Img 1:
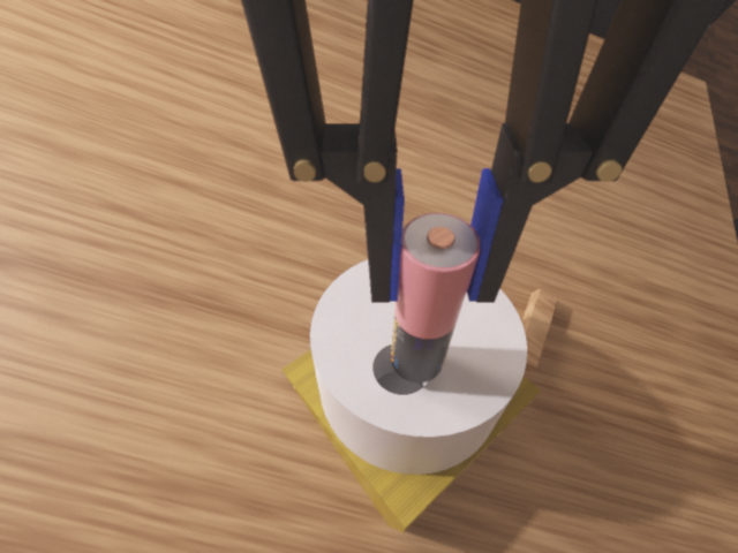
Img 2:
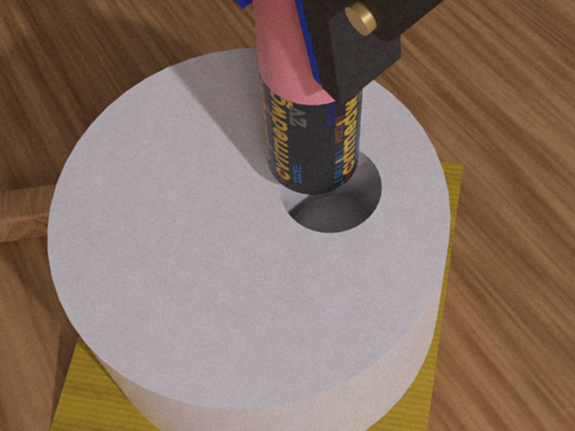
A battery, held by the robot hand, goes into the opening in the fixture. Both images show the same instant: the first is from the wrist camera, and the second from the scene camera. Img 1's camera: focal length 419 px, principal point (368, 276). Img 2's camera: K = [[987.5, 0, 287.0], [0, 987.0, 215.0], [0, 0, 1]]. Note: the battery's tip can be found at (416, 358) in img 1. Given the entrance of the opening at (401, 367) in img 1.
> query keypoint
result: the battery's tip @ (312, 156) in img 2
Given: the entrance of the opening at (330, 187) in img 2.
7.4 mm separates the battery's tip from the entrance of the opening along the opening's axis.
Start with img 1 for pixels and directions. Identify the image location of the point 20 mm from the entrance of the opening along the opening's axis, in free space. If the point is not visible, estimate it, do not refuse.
(404, 342)
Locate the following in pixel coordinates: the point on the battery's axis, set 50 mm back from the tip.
(431, 284)
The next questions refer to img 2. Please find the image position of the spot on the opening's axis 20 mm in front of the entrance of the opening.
(327, 142)
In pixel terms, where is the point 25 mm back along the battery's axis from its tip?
(311, 91)
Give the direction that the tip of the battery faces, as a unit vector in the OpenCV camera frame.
[0.03, 0.48, 0.88]
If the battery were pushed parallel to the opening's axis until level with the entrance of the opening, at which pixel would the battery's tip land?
(314, 171)
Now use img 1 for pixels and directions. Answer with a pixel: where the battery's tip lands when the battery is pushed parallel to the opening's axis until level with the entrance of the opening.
(415, 367)
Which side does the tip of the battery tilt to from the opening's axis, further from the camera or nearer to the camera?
further
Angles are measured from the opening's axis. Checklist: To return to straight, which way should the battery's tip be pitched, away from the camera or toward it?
The tip should be pitched 3° toward the camera.
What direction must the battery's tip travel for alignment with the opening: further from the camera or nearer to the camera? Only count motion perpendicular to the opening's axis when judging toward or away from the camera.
nearer
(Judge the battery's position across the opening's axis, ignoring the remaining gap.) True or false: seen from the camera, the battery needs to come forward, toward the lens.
True
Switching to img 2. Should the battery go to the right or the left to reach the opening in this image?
The right
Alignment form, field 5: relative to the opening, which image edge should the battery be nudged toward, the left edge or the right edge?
Right edge
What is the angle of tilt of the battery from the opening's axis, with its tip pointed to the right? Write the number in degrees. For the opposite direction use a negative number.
-3
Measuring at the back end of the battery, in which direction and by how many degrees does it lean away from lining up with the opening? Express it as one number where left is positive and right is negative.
-3°
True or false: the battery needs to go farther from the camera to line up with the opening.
False
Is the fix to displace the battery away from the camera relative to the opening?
No
